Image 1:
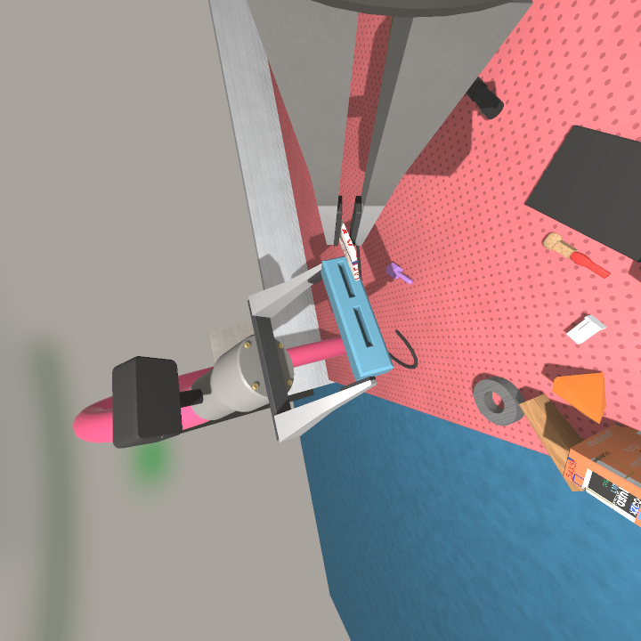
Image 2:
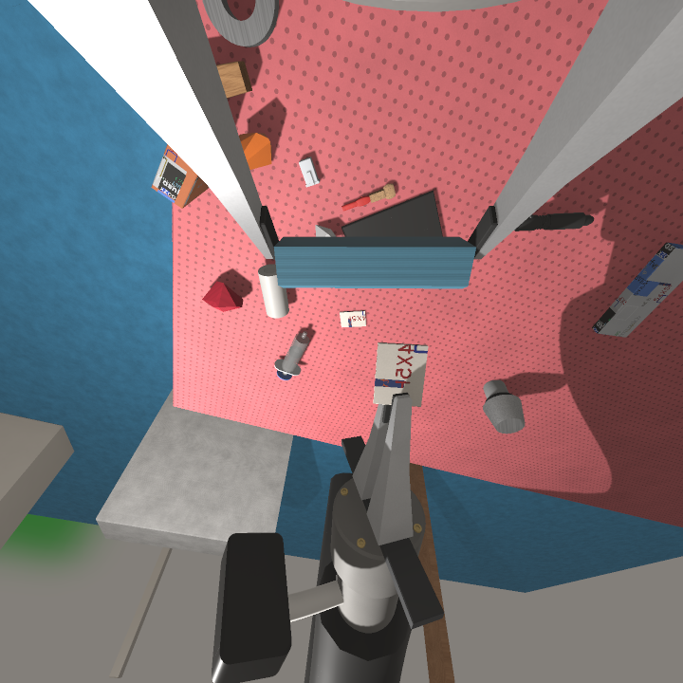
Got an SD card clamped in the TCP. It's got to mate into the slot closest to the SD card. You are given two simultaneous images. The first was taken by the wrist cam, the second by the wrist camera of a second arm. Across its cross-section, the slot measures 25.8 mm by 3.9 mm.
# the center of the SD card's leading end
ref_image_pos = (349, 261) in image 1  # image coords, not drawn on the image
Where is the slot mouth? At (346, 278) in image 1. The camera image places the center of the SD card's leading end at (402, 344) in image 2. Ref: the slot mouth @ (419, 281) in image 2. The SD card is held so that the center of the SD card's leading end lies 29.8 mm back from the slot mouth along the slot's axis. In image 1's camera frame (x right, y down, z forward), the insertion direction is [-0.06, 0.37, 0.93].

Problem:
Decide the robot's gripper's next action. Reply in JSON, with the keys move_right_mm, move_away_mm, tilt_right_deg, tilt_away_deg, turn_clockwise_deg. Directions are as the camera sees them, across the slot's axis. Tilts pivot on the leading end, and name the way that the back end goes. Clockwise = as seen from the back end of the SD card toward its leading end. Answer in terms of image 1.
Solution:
{"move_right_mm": 1.1, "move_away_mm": 7.0, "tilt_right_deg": 12, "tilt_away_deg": 10, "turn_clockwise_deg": 3}

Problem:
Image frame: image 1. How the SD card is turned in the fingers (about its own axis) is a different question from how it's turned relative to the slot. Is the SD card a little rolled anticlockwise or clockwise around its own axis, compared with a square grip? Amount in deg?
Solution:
Anticlockwise, 20°

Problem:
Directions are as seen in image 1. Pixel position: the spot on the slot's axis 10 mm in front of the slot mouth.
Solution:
(348, 270)

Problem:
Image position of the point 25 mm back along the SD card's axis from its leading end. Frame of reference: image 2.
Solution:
(398, 391)

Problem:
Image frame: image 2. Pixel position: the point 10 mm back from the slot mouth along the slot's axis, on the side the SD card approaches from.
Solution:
(417, 302)

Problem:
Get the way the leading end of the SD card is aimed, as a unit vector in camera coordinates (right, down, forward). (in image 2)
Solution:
[0.04, -0.97, -0.25]

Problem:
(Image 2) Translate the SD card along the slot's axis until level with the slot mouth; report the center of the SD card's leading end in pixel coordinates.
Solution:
(409, 284)

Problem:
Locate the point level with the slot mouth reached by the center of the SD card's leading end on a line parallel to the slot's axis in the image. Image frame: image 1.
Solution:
(342, 287)
